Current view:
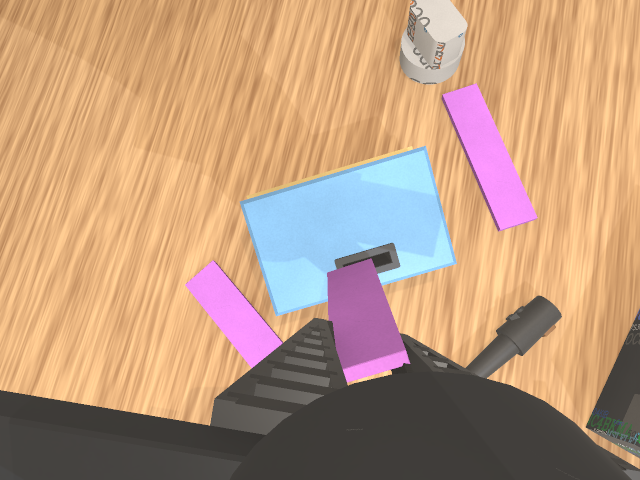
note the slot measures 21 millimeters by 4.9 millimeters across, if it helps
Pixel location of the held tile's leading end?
(350, 269)

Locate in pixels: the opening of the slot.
(367, 263)

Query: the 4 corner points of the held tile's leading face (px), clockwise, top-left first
(327, 272), (371, 258), (374, 266), (330, 280)

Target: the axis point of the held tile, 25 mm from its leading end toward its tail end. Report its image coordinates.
(354, 289)

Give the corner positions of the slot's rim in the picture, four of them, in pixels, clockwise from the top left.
(343, 265), (388, 251), (391, 262), (346, 275)

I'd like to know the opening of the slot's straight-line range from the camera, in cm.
20.2 cm

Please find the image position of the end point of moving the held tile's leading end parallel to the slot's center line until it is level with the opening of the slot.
(350, 268)

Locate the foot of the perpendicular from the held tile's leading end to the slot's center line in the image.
(368, 265)

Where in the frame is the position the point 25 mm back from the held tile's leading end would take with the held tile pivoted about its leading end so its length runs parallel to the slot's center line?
(355, 281)

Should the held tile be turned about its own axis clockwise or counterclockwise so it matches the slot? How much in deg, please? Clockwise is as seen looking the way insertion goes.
2° clockwise

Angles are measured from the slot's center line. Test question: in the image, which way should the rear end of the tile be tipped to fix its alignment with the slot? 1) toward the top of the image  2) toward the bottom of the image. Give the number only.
1

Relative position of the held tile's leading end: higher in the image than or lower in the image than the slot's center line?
lower

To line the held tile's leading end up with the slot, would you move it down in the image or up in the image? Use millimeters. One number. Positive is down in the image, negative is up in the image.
-2.0

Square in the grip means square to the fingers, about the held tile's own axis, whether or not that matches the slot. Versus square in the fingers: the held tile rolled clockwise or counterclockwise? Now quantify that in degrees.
30° counterclockwise
